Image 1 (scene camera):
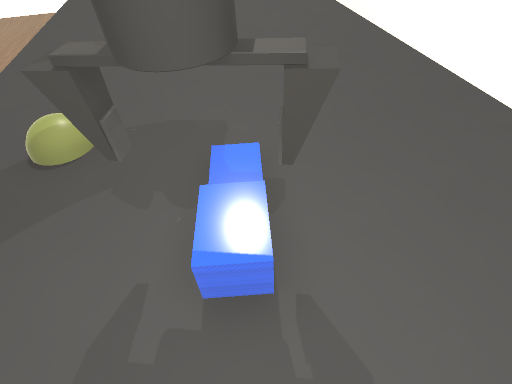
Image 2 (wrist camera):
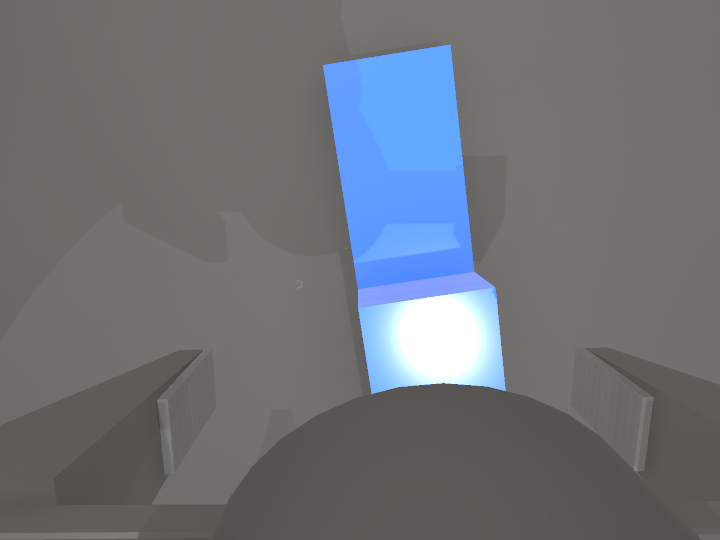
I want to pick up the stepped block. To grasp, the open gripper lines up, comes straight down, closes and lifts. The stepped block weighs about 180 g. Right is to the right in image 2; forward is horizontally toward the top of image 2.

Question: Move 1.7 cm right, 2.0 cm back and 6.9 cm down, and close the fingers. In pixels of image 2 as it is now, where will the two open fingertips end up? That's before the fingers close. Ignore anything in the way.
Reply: (305, 354) and (531, 353)

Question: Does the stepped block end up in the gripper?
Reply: Yes.

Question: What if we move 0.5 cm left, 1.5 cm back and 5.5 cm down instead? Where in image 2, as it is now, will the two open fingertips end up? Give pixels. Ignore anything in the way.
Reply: (248, 355) and (494, 354)

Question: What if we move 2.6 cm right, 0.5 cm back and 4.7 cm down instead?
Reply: (321, 336) and (579, 335)
